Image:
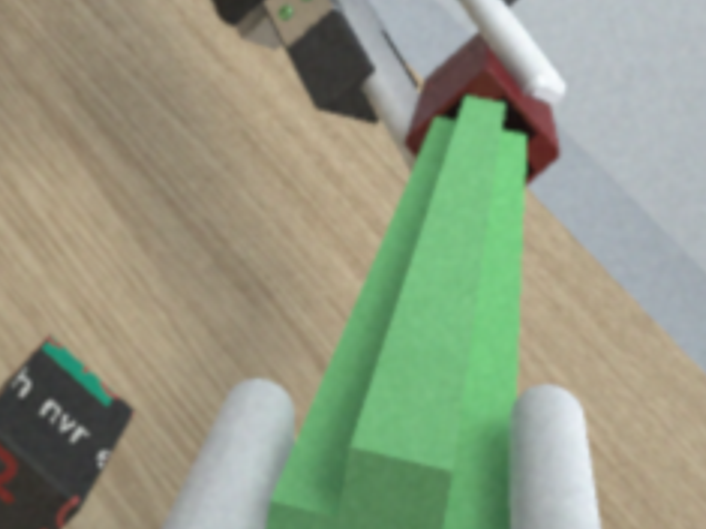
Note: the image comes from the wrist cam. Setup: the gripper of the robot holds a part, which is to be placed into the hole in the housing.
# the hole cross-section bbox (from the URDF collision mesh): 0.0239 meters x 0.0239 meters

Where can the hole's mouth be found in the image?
(482, 148)
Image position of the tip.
(477, 146)
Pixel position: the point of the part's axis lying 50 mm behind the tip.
(453, 252)
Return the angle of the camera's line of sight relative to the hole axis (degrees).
21.4°
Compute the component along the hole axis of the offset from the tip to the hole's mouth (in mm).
2.6 mm
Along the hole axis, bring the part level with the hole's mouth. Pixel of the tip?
(477, 141)
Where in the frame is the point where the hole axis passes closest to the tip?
(482, 152)
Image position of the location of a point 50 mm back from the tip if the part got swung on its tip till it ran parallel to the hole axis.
(468, 267)
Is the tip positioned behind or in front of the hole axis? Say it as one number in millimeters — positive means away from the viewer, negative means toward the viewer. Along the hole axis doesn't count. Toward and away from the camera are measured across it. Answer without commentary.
-1.4
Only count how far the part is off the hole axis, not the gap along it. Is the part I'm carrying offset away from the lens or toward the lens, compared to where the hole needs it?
It's offset toward the lens.
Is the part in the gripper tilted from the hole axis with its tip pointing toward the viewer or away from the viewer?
away
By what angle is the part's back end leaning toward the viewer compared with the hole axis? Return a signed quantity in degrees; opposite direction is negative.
2.4
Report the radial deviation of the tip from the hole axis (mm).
1.8 mm
